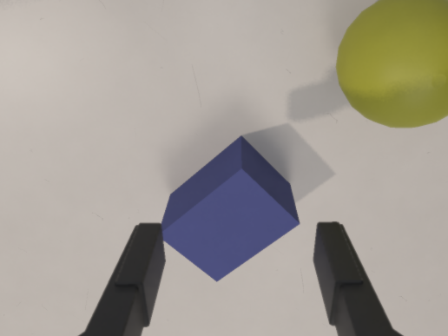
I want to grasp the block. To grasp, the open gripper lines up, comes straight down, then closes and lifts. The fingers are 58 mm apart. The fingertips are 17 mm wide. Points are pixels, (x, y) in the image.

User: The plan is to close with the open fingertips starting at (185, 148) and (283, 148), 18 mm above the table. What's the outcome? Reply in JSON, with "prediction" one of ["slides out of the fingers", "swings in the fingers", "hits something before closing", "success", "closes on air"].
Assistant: {"prediction": "slides out of the fingers"}
